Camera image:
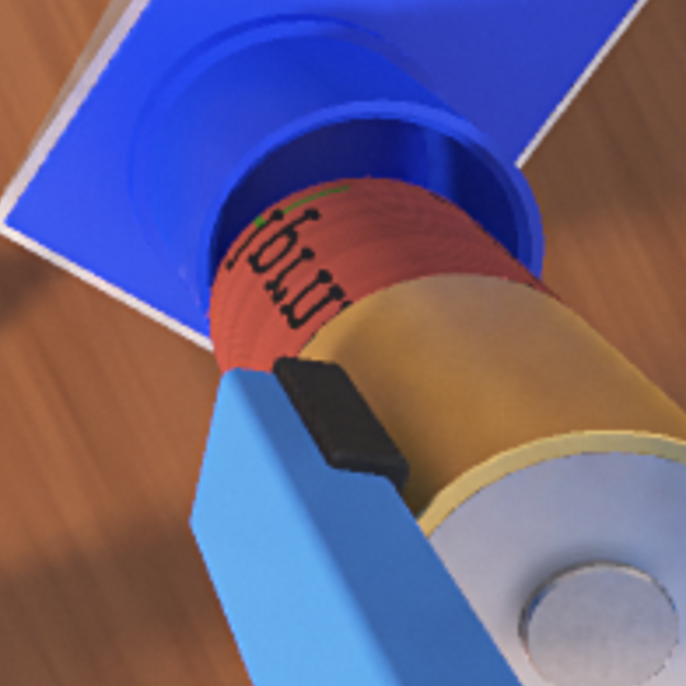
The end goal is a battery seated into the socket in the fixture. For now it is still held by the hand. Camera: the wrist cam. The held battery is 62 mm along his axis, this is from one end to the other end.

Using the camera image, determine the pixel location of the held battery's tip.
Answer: (355, 312)
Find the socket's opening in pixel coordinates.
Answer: (367, 260)
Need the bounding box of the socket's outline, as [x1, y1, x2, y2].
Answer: [217, 121, 521, 394]
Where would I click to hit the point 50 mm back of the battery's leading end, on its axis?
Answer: (536, 547)
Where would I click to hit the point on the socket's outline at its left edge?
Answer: (217, 255)
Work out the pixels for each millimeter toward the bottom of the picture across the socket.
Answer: 8.0
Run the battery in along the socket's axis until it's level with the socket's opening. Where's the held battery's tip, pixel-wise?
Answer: (339, 290)
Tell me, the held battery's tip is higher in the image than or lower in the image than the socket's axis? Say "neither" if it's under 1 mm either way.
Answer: lower
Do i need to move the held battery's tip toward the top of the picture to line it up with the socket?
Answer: yes
